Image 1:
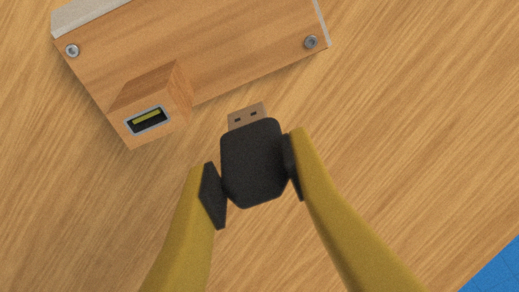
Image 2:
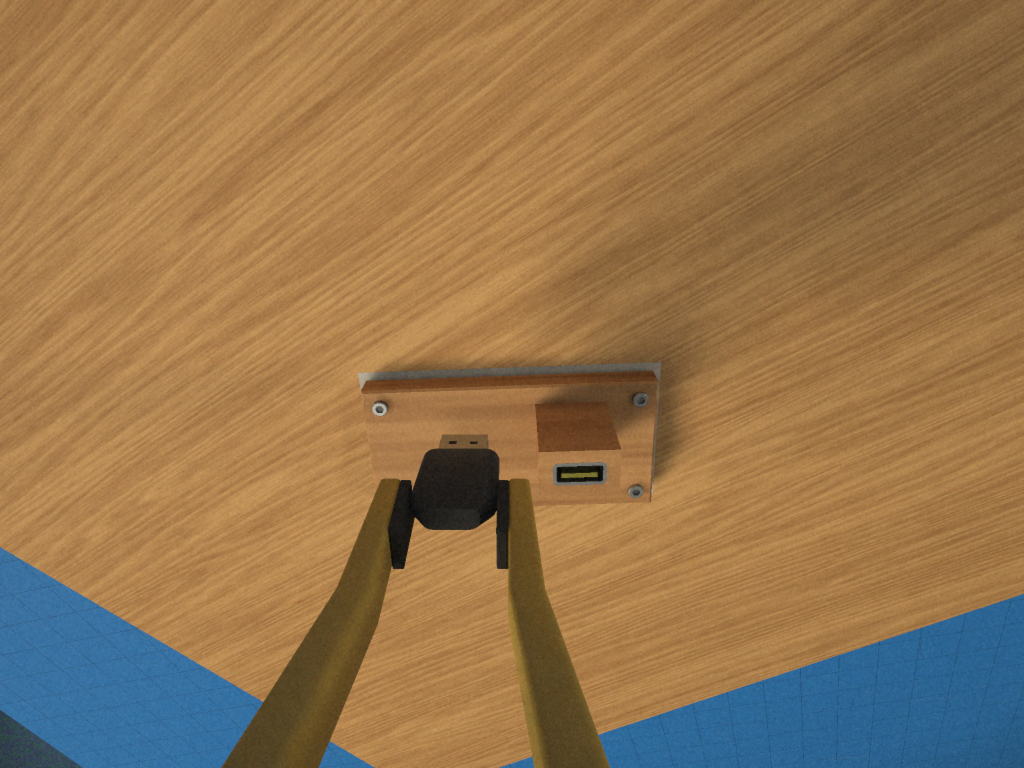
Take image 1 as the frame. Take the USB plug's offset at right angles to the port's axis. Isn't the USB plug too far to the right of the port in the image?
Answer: Yes
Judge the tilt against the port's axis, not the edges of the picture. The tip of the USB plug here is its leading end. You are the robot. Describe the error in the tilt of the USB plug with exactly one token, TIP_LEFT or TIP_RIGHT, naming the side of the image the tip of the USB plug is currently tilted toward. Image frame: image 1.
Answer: TIP_LEFT
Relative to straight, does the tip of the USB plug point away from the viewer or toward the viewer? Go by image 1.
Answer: toward
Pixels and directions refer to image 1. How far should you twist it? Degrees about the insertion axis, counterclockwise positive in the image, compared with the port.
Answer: +2.2
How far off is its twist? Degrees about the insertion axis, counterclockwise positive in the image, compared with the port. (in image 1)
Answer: -2.2
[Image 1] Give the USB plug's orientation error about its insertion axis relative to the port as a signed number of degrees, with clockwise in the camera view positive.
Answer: 2.2°
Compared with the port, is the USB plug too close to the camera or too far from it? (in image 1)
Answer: Too close
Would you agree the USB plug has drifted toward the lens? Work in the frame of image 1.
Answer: Yes
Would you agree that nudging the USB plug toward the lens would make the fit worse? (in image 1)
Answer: Yes
